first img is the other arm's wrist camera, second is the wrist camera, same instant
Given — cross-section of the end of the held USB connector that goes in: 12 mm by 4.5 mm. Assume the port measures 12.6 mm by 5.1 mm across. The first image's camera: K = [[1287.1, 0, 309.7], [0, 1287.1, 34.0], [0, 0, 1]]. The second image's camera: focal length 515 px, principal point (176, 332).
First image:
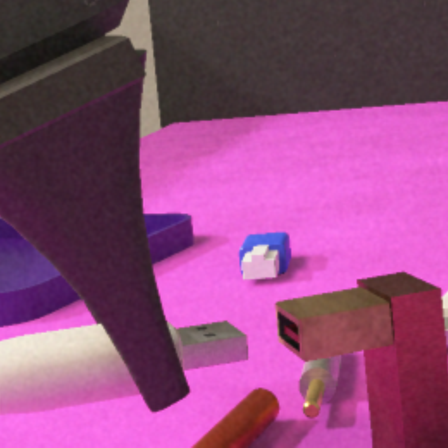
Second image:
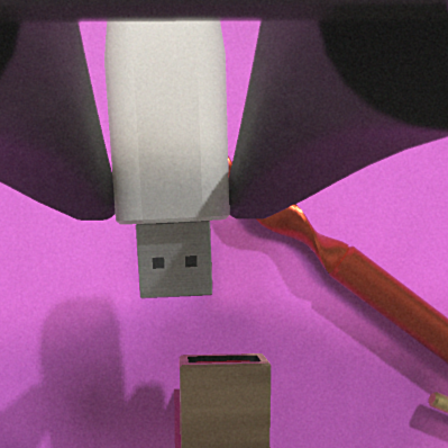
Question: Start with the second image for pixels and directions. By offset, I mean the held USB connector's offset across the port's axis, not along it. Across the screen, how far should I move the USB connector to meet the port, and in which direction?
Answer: 8 mm to the right
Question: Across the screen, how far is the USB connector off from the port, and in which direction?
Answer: 8 mm to the left
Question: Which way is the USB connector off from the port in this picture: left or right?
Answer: left
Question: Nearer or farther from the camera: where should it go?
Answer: farther
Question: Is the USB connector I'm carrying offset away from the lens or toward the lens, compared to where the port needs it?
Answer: It's offset toward the lens.
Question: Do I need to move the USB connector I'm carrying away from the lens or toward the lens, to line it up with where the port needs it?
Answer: I need to move it away from the lens.
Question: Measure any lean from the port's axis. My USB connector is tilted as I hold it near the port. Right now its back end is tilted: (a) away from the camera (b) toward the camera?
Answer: b
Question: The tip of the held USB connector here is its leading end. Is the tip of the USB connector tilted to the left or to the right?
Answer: The tip is tilted to the right.
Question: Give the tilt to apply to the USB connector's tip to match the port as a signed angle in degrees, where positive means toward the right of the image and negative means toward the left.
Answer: -2°
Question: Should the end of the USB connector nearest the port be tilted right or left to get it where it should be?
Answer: left
